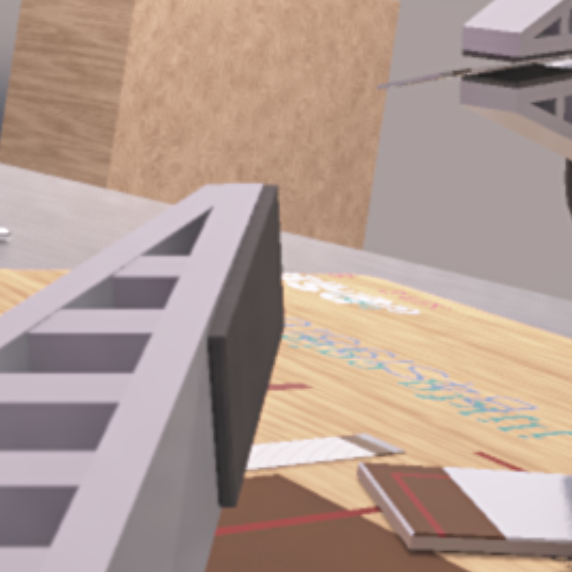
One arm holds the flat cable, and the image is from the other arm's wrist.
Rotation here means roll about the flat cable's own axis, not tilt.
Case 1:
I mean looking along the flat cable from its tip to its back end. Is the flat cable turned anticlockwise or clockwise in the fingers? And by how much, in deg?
16 deg anticlockwise
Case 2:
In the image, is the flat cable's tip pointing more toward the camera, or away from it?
toward
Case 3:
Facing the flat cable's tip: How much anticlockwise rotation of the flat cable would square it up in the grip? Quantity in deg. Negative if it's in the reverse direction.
-16
